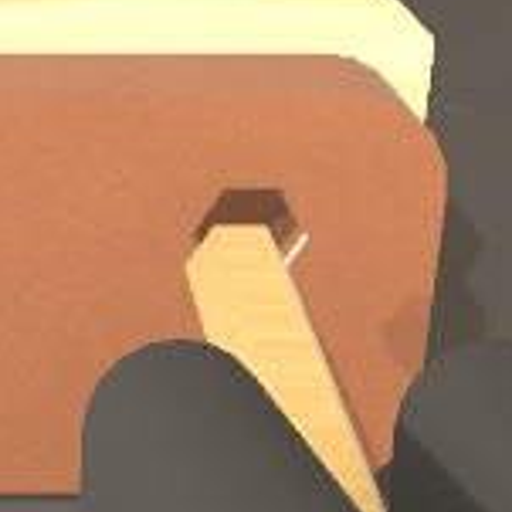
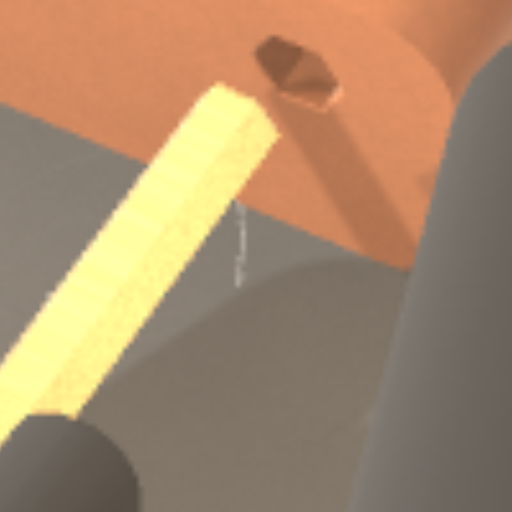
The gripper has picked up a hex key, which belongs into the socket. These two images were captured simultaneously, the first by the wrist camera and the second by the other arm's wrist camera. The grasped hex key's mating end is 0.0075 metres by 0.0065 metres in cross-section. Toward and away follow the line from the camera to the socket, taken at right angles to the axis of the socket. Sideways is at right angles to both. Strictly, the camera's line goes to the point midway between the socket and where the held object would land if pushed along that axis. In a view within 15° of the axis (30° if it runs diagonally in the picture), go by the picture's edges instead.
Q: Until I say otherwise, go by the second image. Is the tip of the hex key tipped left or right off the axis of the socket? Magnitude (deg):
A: Right, 0.8°
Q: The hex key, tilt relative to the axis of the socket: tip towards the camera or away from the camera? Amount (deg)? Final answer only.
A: Towards, 3.2°
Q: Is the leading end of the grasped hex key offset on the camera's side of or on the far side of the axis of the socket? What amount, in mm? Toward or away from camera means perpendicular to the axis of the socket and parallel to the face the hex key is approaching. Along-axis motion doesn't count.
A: Far side, 1.0 mm
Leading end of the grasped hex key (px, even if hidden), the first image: (235, 264)
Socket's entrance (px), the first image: (249, 235)
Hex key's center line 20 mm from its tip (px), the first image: (279, 387)
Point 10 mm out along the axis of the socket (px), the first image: (276, 285)
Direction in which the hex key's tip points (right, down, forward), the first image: [0.04, -0.47, 0.88]
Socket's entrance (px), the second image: (297, 74)
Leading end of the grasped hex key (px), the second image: (242, 113)
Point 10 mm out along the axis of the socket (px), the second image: (235, 160)
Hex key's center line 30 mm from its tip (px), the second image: (35, 393)
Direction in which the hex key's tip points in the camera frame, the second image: [0.45, -0.72, 0.52]
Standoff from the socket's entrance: 5.4 mm
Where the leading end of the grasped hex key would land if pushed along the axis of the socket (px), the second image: (275, 66)
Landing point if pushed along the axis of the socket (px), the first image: (222, 238)
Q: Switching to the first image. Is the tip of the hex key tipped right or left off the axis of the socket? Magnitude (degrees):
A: Right, 3.1°
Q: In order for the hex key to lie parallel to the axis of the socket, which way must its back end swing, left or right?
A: Right
